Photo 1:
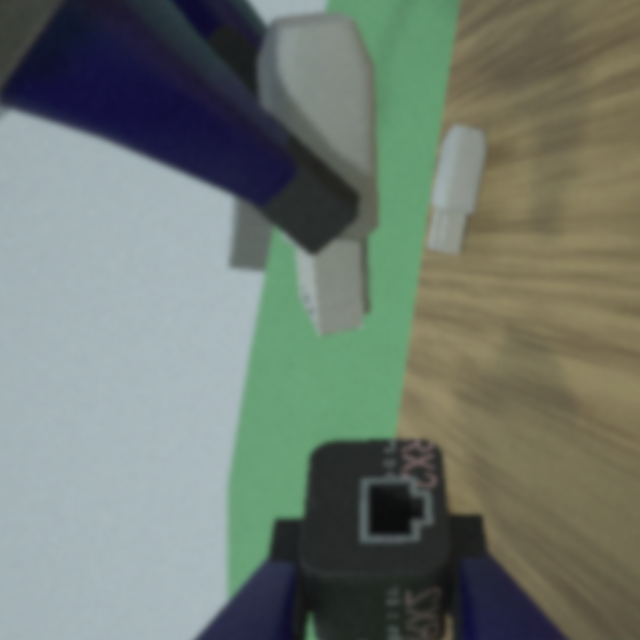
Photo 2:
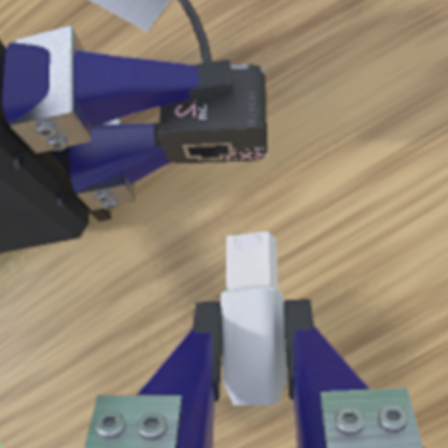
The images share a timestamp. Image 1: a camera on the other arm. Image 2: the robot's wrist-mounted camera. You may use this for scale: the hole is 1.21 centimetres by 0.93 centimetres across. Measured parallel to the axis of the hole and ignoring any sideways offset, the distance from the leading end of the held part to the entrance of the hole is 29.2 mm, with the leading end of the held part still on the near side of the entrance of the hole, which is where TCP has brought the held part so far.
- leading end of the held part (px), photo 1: (330, 313)
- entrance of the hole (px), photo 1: (389, 508)
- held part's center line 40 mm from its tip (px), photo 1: (313, 48)
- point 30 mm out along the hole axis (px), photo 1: (384, 354)
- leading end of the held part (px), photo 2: (251, 236)
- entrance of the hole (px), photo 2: (208, 150)
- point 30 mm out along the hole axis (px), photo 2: (208, 248)
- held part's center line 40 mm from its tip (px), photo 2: (255, 389)
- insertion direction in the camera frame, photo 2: [-0.03, -0.98, 0.19]
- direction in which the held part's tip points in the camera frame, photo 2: [-0.03, -0.98, 0.19]
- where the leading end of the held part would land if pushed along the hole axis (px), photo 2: (249, 137)
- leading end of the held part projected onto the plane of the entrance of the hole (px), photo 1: (342, 457)
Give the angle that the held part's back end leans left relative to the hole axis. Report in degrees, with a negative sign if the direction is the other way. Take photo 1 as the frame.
0
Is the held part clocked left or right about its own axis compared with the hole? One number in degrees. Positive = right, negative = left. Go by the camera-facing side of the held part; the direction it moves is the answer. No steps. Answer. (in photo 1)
19
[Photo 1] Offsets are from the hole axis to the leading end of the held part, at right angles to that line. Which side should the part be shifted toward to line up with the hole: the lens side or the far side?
the lens side
